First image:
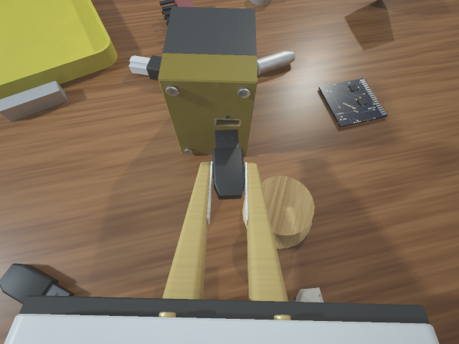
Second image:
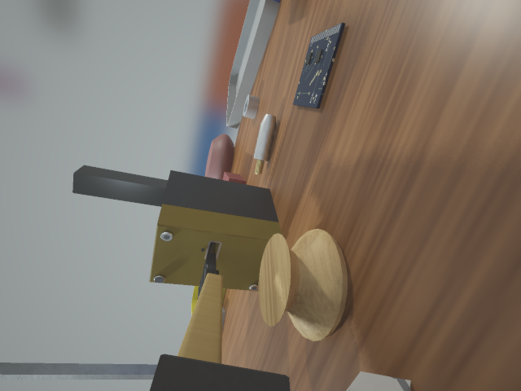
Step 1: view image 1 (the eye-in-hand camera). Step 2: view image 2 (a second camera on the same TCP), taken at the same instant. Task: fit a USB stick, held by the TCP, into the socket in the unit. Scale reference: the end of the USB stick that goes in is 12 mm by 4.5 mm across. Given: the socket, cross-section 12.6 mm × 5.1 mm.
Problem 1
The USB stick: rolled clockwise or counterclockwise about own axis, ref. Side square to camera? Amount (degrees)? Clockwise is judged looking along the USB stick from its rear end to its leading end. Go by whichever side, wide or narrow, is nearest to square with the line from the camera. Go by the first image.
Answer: Clockwise, 2 degrees
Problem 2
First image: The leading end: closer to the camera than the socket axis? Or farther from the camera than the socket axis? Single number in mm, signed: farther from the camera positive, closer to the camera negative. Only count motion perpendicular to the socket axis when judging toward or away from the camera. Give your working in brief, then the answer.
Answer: The first image: leading end at (226, 132), socket at (227, 122)
The second image: leading end at (209, 261), socket at (213, 250)
Let g be the gap along the axis, d the offset away from the first image's camera, and s the offset to the right in the first image
s ≈ -0.6 mm
In the first image it looks 4.8 mm out along the axis: 0.81 g + 0.59 d = 4.8
In the second image it looks -1.7 mm across the axis (right is positive): 0.98 d + 0.21 s = -1.7
Solving: g = 7.1 mm, d = -1.6 mm
Answer: -1.6
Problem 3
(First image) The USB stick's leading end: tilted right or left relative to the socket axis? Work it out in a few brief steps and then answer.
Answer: Leading end at (226, 132)
30 mm back along its center line: (229, 183)
If it were straight, that would be at (224, 184)
The difference has a component of 4.8 px right
At about 2.1 px/mm, that's 4.8 / 2.1 = 2.3 mm
Its rear end leans asin(2.3 / 30) = 4° that way, so its leading end points left
Answer: Left
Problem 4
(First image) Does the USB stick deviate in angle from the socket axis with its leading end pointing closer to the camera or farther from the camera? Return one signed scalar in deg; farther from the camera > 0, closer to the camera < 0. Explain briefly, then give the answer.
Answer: If it were straight, the USB stick would be seen about 56° from end-on
It's seen about 54° from end-on
Its rear end leans 56 - 54 = 2° closer to the camera, so its leading end points farther from the camera
Answer: 2
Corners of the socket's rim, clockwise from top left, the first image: (215, 119), (239, 120), (238, 125), (216, 125)
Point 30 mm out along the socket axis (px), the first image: (226, 172)
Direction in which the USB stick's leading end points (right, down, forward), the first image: [-0.06, -0.89, 0.46]
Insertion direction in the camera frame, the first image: [0.02, -0.90, 0.43]
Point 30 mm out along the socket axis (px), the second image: (212, 300)
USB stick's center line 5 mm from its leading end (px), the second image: (209, 268)
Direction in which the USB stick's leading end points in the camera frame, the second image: [-0.11, -0.51, 0.85]
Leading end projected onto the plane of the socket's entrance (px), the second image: (209, 251)
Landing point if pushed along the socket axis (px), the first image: (226, 120)
